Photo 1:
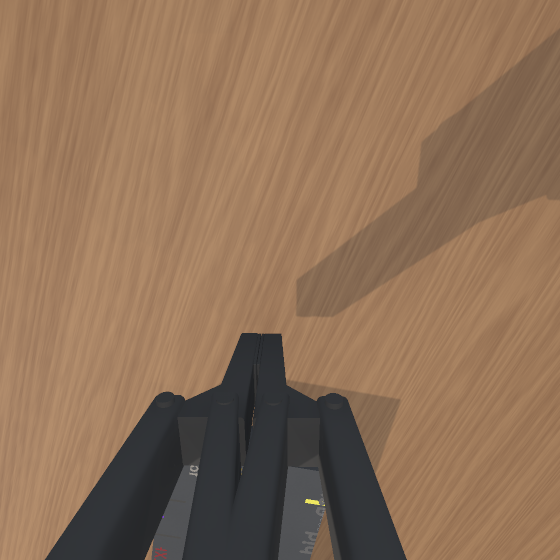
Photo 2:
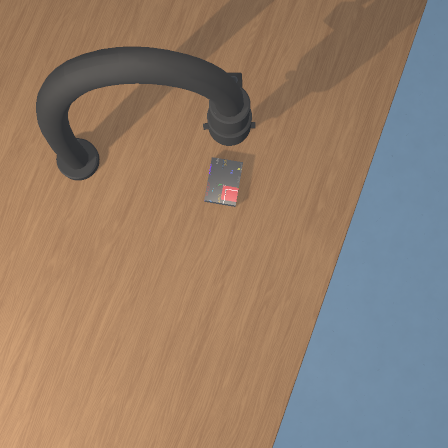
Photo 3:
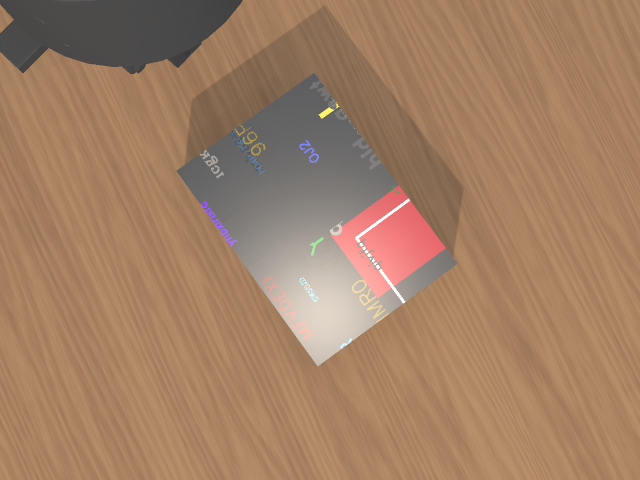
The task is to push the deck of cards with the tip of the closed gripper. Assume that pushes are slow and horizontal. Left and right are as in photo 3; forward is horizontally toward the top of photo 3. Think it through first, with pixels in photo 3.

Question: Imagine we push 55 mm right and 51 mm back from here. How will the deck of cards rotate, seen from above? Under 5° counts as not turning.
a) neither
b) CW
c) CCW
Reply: Center of mass: (316, 220)
Path: (176, 43) to (311, 167)
Looking along the push, its line passes 14 mm left of the center of mass.
Pushing on the left turns it clockwise.
Answer: b
